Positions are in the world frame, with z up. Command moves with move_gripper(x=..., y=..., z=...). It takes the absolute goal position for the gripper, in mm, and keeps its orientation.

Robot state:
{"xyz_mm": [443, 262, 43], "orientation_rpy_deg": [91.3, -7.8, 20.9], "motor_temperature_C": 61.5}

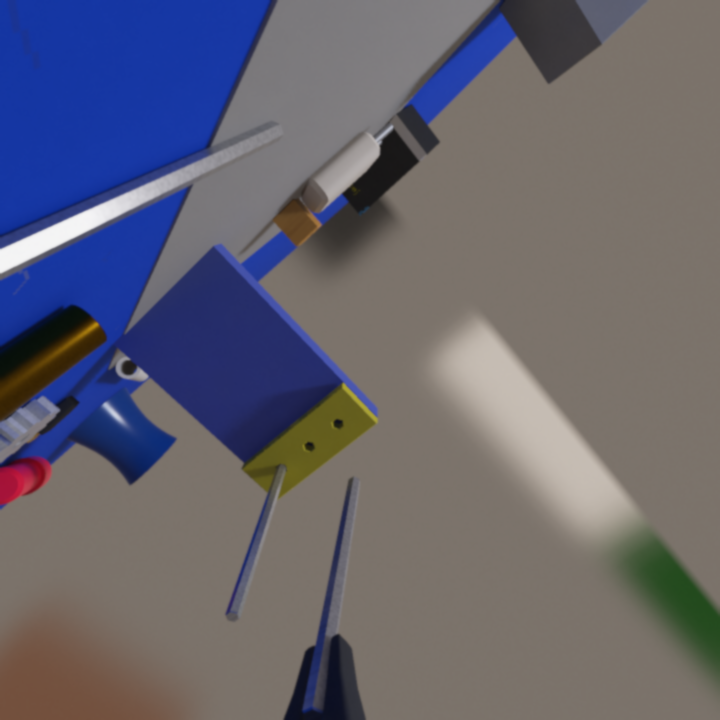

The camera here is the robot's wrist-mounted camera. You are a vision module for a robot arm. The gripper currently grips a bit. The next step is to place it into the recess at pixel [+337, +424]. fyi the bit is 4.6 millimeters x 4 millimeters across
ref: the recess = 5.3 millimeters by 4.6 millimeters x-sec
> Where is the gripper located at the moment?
[443, 262, 43]
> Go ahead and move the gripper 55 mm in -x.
move_gripper(x=388, y=262, z=43)
